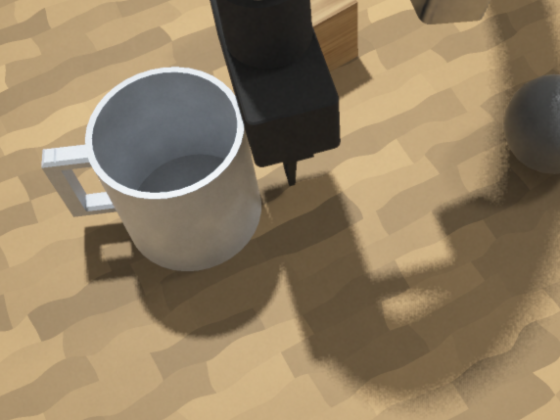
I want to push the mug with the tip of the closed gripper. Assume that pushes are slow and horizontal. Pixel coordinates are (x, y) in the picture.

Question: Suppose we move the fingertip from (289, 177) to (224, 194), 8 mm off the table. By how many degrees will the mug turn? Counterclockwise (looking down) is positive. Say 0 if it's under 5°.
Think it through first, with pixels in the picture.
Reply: In the picture, it goes mostly left.
The center of mass is at (173, 180). Projected to the push's height, it's at (183, 204).
The push's line passes through the center of mass.
Pushing left, through the center of mass, slides it with almost no turn.
Answer: 0
